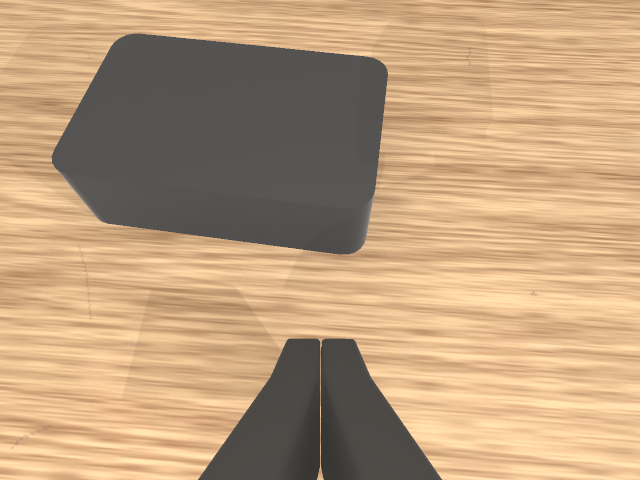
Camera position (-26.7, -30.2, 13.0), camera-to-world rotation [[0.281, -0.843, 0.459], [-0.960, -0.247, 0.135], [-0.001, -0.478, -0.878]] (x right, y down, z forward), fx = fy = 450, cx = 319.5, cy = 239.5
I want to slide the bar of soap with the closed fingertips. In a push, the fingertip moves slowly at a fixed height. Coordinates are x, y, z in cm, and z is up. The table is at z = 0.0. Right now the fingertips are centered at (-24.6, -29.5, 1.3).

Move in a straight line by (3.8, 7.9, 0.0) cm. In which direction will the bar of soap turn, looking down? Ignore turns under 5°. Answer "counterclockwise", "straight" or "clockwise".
clockwise
